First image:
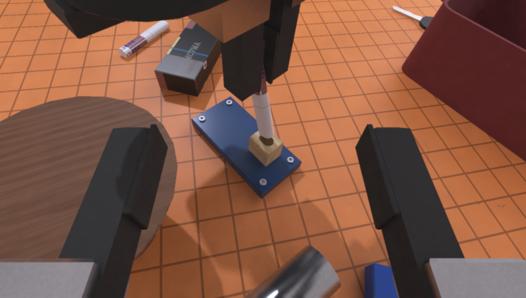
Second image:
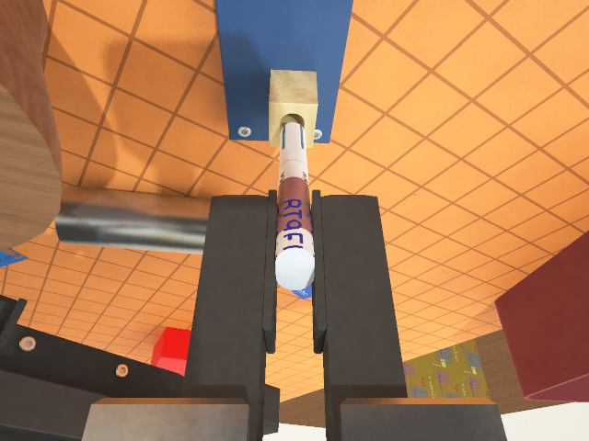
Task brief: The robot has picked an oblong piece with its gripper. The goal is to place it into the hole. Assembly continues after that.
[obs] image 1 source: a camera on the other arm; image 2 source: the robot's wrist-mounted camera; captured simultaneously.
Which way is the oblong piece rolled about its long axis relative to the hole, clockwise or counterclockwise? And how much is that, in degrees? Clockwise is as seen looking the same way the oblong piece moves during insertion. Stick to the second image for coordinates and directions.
counterclockwise, 3 degrees

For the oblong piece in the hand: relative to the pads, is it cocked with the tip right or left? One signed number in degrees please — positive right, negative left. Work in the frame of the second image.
-1

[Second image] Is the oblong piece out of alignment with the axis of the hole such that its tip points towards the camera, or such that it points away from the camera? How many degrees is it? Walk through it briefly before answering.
If it were straight, the oblong piece would be seen about 43° from end-on
It's seen about 25° from end-on
Its back end leans 43 - 25 = 18° towards the camera, so its tip points away from the camera
Answer: away, 18 degrees
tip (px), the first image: (266, 133)
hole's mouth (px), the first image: (266, 139)
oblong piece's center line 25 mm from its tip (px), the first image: (260, 97)
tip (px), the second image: (292, 139)
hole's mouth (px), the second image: (292, 127)
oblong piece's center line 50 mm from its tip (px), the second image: (294, 259)
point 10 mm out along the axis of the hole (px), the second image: (291, 152)
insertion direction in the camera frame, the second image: [0.00, -0.82, 0.58]
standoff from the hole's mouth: 5.5 mm
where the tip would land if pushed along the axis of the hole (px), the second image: (292, 125)
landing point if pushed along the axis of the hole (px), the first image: (265, 138)
